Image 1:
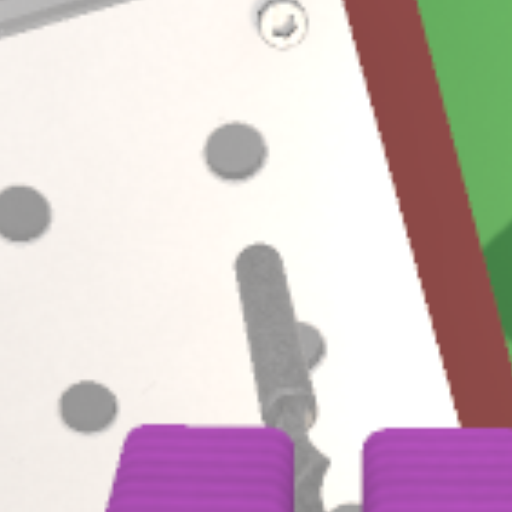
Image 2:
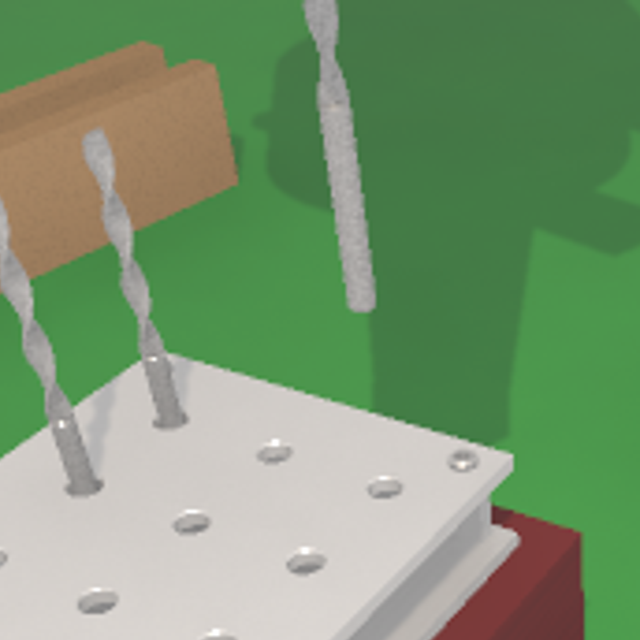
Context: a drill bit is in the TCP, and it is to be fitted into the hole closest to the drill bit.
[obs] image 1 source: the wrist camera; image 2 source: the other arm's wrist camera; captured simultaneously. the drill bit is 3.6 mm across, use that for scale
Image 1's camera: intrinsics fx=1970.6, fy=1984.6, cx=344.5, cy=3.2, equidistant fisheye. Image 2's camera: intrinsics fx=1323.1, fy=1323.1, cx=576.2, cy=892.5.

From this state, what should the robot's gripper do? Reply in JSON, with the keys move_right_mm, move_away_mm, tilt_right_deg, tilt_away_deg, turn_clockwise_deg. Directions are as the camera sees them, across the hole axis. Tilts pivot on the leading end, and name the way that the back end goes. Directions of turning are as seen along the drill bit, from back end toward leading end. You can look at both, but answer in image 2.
{"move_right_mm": -0.5, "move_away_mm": -0.4, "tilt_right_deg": 0, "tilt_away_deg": 0, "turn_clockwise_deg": 0}
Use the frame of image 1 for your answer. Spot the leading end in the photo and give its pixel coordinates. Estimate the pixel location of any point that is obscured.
(258, 264)
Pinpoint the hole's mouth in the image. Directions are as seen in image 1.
(235, 153)
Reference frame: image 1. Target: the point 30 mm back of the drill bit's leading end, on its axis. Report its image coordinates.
(298, 454)
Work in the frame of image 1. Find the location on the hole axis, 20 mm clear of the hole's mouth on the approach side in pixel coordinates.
(252, 238)
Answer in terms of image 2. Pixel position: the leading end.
(362, 307)
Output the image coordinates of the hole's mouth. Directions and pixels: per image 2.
(384, 487)
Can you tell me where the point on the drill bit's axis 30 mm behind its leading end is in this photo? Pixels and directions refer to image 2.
(326, 50)
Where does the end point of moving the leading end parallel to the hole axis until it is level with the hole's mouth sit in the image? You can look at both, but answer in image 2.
(387, 485)
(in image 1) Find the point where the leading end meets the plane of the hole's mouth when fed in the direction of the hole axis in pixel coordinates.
(234, 146)
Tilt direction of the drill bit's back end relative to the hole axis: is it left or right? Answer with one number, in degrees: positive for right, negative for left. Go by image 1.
0.2
